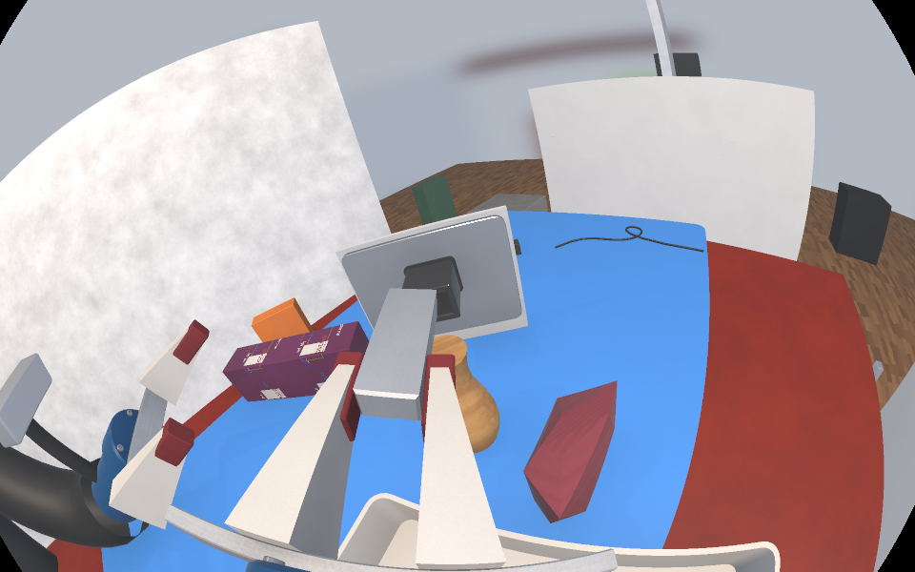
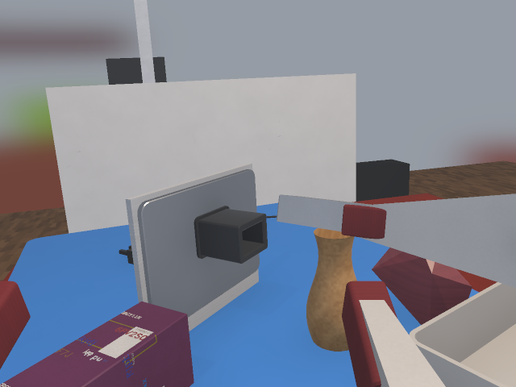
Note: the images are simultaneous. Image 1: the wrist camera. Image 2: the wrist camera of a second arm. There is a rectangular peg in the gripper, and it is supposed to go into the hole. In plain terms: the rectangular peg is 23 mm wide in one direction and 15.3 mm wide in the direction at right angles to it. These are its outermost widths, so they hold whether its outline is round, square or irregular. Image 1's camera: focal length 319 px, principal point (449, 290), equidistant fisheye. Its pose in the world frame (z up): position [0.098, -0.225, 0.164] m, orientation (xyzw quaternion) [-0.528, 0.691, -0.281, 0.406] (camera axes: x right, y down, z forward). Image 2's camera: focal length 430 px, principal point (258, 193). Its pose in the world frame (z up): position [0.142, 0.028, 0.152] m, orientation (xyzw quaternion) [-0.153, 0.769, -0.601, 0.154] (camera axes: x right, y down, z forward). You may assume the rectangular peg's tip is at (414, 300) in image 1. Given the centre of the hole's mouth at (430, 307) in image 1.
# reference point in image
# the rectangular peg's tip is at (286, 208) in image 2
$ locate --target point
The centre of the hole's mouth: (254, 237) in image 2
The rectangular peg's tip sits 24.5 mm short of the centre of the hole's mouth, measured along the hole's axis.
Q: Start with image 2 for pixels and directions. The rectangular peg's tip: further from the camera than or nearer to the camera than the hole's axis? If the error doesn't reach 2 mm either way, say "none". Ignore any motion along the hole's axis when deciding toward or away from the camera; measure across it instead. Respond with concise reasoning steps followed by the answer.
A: Image 2: tip at (286, 208), hole at (254, 237)
Image 1: tip at (414, 300), hole at (430, 307)
Let g be the gap along the axis, d the offset away from image 2's camera, and s the offset downward in image 2
s ≈ -20.8 mm
In image 2 it looks 16.3 mm out along the axis: 0.85 g + 0.53 d + 0.02 s = 16.3
In image 1 it looks -8.4 mm across the axis (right is positive): 1.0 d + 0.04 s = -8.4
Solving: g = 24.4 mm, d = -7.6 mm
Answer: Nearer
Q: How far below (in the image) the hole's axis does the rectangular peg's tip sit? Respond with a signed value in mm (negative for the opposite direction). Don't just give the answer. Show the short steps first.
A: Tip at (286, 208), hole at (254, 237)
Gap along the axis ≈ 24.5 mm
Pushed straight in, it lands at (252, 204)
Its miss has a component of 33.2 px toward the top of the picture
Scale that way ≈ 1.6 px/mm
Offset = 33.2 / 1.6 = 20.8 mm
Answer: -20.8
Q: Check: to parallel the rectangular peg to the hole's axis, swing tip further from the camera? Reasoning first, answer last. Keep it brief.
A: If it were straight, the rectangular peg would be seen about 62° from end-on
It's seen about 59° from end-on
Its back end leans 62 - 59 = 3° nearer to the camera, so its tip points further from the camera
Answer: No
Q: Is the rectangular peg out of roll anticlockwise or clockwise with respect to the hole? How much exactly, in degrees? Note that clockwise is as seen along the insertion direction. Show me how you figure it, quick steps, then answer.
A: Across its tip, its midline runs from (285, 218) to (288, 197)
Matched to the hole, that would run from (287, 218) to (286, 197)
So it's rolled about 15° clockwise
Answer: 15 degrees clockwise
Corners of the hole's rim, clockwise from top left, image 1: (407, 300), (445, 292), (452, 313), (416, 320)
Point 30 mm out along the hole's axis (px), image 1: (426, 340)
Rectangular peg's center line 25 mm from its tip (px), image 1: (405, 333)
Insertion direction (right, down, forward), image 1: [0.02, -0.54, 0.84]
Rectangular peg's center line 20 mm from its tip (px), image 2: (317, 212)
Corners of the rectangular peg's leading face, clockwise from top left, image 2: (278, 196), (296, 197), (294, 218), (276, 219)
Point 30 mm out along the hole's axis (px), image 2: (296, 244)
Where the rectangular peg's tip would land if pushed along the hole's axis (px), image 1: (419, 275)
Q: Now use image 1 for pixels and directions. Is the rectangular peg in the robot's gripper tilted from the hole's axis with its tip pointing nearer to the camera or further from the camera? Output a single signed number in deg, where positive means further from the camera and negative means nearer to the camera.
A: -1
